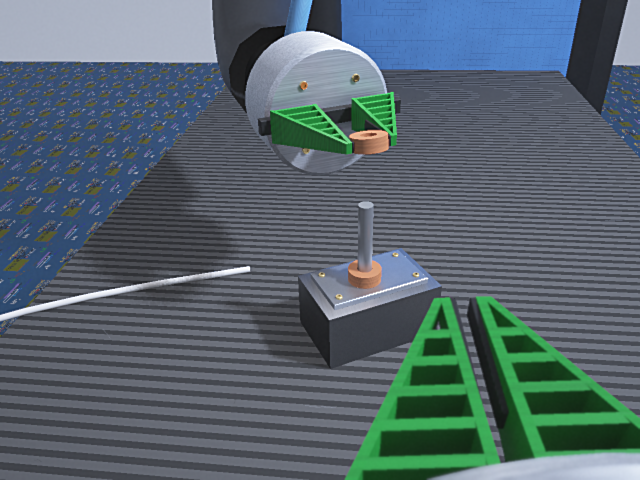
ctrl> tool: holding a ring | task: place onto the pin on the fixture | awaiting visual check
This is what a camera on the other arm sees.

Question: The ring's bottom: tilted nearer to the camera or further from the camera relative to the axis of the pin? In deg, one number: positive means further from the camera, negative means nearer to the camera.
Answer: -8
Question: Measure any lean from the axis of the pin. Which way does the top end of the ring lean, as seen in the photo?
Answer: Left
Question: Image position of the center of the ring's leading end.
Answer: (369, 149)
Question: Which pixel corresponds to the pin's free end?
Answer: (365, 204)
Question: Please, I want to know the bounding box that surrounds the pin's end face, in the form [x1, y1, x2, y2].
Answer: [358, 201, 373, 208]
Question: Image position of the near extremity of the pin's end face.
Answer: (365, 208)
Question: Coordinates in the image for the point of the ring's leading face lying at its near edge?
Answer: (369, 154)
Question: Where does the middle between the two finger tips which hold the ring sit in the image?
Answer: (371, 144)
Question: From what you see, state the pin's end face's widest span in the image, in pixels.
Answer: 15
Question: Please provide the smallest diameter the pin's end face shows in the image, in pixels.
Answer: 7
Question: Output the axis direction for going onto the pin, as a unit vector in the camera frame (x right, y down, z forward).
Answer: [0.02, 0.86, 0.51]
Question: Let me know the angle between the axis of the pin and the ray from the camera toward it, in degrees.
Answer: 62
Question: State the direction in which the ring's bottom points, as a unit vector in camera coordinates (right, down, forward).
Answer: [0.10, 0.92, 0.37]
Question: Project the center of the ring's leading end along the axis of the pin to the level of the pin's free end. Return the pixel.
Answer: (368, 207)
